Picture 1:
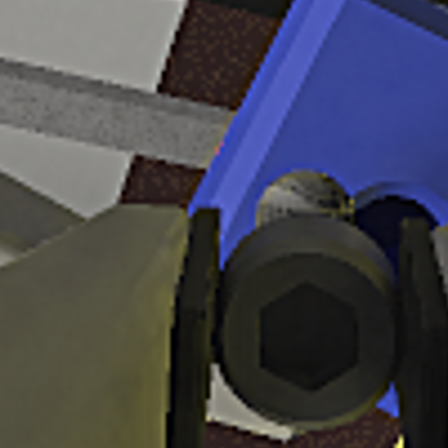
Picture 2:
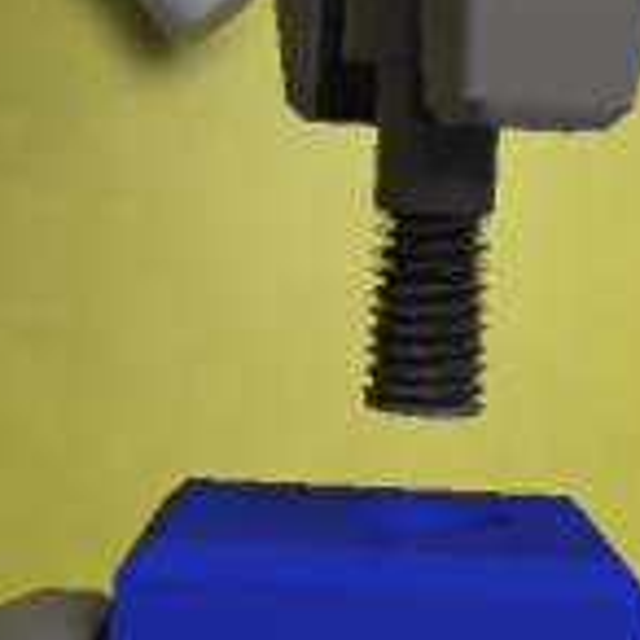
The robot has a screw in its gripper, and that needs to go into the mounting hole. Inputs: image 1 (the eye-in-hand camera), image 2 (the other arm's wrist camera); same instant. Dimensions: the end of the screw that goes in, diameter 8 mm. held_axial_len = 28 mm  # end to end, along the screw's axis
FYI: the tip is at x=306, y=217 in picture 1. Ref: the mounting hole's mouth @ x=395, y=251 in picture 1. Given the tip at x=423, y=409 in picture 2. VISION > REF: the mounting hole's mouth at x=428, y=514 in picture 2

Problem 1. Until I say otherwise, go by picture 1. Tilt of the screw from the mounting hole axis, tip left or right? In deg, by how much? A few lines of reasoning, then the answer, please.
Tip at x=306, y=217
20 mm back along its center line: x=307, y=297
If it were straight, that would be at x=319, y=297
The difference has a component of 11.8 px left
At about 14.87 px/mm, that's 11.8 / 14.87 = 0.8 mm
Its rear end leans asin(0.8 / 20) = 2° that way, so its tip points right
Answer: Right, 2°
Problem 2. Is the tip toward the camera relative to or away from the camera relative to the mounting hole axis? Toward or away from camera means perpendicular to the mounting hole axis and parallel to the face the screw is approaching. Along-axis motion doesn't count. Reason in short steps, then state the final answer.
Picture 1: tip at x=306, y=217, mounting hole at x=395, y=251
Picture 2: tip at x=423, y=409, mounting hole at x=428, y=514
Let g be the gap along the axis, d the offset away from picture 1's camera, and s the offset to the right in picture 1
s ≈ -6.3 mm
In picture 1 it looks -4.5 mm out along the axis: 0.29 g + 0.95 d + 0.07 s = -4.5
In picture 2 it looks 6.6 mm out along the axis: 0.99 g + 0.11 d + 0.12 s = 6.6
Solving: g = 8.2 mm, d = -6.8 mm
Answer: Toward
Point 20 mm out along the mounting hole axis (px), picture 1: x=422, y=331
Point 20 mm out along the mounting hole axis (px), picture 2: x=437, y=223
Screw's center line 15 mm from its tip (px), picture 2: x=435, y=173
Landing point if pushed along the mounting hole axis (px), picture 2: x=419, y=539
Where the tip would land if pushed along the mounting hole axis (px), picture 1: x=301, y=190
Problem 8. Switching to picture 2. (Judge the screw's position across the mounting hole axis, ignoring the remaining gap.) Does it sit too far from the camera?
No.
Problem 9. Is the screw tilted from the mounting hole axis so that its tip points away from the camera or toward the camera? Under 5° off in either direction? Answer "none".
none
